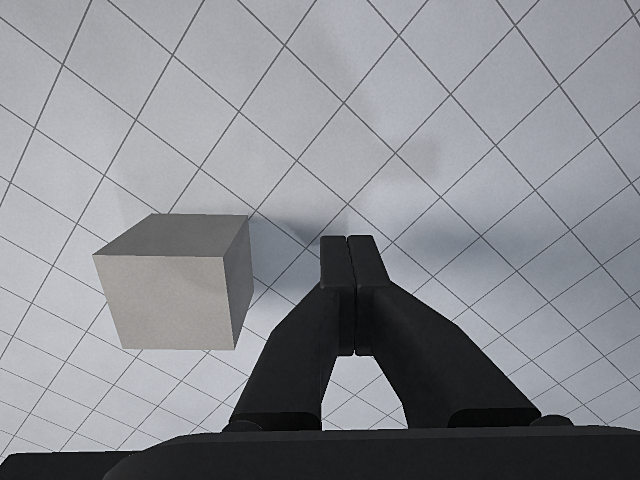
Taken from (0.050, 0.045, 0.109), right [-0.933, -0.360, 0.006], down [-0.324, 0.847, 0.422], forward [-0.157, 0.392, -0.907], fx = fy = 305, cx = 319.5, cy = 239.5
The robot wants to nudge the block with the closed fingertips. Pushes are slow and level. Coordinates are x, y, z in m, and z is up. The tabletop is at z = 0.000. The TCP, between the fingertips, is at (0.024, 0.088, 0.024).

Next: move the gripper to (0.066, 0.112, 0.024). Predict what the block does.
It slides along with almost no turn.
